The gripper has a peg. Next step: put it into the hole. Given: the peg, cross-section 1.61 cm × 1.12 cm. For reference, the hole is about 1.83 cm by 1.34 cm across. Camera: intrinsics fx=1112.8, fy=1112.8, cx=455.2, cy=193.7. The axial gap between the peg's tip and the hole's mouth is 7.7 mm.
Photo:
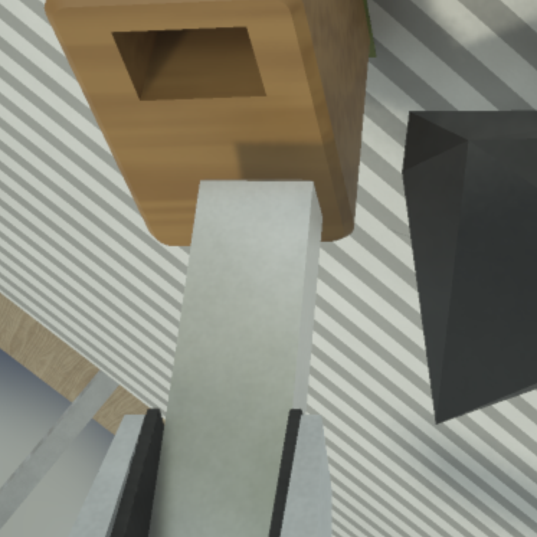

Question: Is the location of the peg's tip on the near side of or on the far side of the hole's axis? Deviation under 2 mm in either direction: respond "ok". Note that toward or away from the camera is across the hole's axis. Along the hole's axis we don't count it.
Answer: Far side

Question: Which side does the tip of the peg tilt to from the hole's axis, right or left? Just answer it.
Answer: Left

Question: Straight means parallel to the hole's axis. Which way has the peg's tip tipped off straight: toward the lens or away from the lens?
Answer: Toward the lens, by 10°.

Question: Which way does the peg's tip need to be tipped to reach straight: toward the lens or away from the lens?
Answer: Away from the lens, by 10°.

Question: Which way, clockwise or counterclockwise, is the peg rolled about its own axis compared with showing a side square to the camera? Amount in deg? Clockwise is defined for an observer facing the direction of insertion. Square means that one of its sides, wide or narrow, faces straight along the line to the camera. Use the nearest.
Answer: Counterclockwise, 13°

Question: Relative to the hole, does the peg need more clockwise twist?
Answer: No.

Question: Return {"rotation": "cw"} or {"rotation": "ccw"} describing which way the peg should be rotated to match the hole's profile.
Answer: {"rotation": "ccw"}

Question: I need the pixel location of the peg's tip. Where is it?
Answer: [263, 195]

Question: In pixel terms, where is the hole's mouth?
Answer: [191, 65]

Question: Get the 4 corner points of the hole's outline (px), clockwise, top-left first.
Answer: [110, 32], [246, 26], [266, 96], [139, 101]

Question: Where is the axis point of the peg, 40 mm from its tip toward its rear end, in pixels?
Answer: [232, 466]

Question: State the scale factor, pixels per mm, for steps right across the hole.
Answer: 7.5

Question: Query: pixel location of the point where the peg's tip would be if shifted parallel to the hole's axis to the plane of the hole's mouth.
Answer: [269, 155]
